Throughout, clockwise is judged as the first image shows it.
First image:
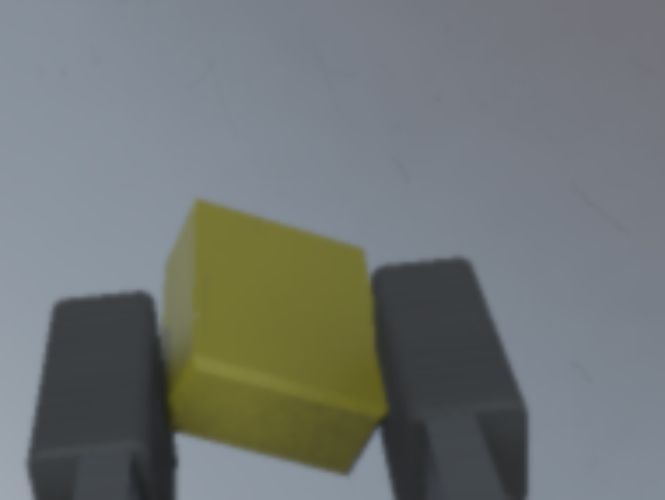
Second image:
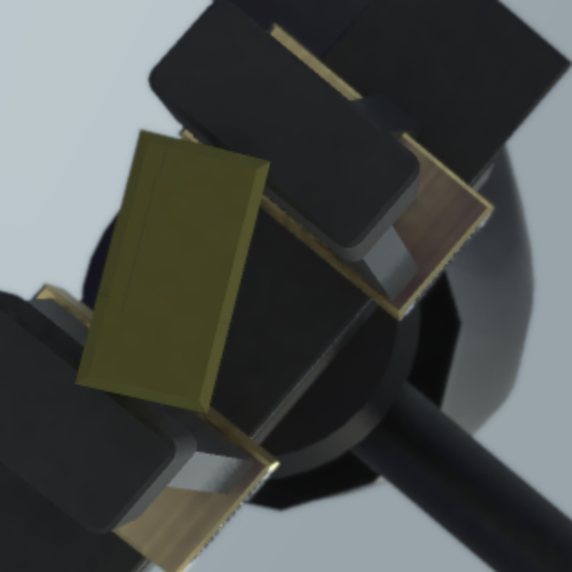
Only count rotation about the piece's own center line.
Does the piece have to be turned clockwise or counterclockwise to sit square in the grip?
counterclockwise
